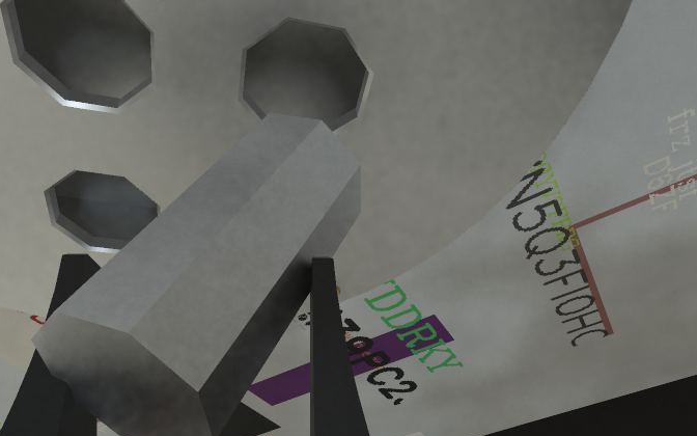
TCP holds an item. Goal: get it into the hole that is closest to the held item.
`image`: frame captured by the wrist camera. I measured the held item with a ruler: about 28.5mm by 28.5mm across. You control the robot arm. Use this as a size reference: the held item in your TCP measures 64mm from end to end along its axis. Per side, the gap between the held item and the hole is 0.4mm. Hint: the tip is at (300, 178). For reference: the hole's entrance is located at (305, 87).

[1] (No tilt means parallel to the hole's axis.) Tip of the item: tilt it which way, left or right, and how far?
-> 24° to the left
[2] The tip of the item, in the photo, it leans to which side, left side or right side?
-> right
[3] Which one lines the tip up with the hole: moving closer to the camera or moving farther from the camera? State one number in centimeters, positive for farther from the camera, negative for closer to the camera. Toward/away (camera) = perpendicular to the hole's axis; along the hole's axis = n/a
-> -0.64
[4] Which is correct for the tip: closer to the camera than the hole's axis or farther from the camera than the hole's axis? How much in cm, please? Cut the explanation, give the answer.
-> 0.64 cm farther
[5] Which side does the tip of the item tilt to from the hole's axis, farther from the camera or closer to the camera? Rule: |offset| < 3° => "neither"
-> Farther
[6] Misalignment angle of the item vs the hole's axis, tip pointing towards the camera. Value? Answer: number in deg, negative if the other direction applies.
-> -7
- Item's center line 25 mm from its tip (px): (247, 241)
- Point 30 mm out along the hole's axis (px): (307, 163)
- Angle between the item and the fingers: 38°
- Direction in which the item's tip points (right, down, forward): [0.36, -0.65, 0.67]
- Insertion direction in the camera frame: [-0.05, -0.78, 0.62]
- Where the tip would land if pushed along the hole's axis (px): (299, 111)
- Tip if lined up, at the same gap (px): (306, 153)
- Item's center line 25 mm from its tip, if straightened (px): (302, 259)
